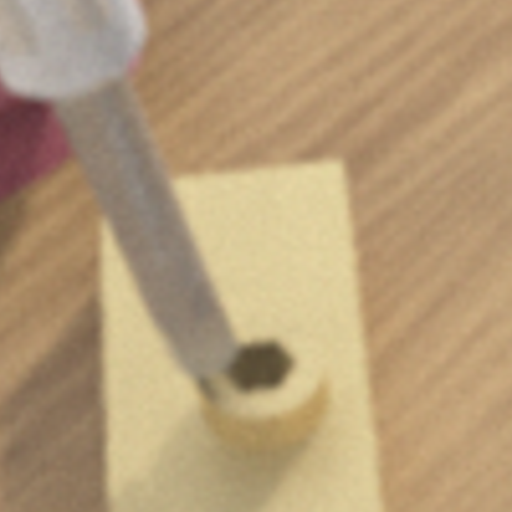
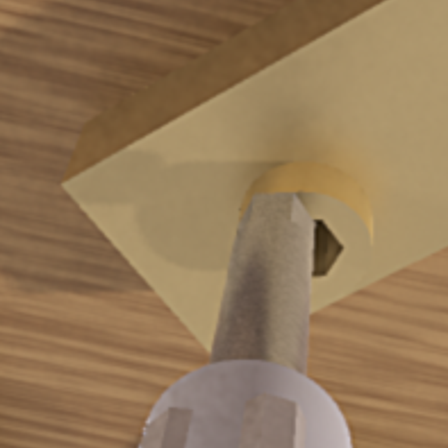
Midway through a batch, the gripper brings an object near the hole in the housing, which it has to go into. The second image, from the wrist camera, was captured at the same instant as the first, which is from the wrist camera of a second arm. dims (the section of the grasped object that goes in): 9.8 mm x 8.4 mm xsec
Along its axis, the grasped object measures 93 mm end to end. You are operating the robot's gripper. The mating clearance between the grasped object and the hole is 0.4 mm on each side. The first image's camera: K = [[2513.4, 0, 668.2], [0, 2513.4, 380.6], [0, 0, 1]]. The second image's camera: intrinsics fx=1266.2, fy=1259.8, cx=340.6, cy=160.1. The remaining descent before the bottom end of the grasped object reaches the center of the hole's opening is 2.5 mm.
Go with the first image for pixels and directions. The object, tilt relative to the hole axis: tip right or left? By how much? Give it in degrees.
9° right
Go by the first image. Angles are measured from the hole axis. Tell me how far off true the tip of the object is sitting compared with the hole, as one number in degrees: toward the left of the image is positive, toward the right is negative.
-9°
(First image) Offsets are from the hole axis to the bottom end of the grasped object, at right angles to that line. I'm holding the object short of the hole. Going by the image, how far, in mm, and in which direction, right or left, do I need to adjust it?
6.7 mm, right
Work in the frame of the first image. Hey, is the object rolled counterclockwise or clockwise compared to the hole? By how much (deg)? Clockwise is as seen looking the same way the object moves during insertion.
0°
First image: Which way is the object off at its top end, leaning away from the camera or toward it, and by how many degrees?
Away from the camera, 8°
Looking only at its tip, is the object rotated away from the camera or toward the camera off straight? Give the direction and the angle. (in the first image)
Toward the camera, 8°
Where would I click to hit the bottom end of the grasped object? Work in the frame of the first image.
(207, 358)
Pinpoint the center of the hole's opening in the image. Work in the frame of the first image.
(259, 366)
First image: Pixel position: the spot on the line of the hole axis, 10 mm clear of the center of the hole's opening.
(250, 318)
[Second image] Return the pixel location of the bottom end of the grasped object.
(276, 222)
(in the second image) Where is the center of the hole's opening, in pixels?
(304, 248)
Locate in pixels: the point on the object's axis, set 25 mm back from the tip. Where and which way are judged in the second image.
(265, 308)
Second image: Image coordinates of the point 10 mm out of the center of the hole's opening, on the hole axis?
(300, 295)
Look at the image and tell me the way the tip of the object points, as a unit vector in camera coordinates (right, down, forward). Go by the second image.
[0.00, -0.33, 0.94]
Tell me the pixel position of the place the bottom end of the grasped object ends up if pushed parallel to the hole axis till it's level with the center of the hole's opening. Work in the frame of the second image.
(277, 211)
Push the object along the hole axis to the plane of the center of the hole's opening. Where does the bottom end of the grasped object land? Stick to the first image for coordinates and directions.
(209, 369)
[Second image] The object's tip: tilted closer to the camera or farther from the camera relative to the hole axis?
Farther
